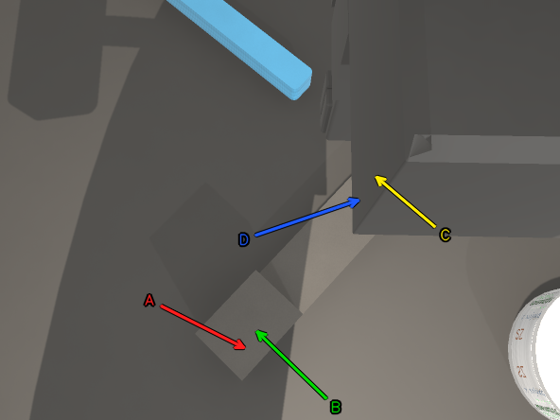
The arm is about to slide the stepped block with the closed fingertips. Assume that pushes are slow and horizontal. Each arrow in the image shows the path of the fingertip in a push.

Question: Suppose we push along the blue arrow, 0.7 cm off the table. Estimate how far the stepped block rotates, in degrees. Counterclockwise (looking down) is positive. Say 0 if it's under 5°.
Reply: -13
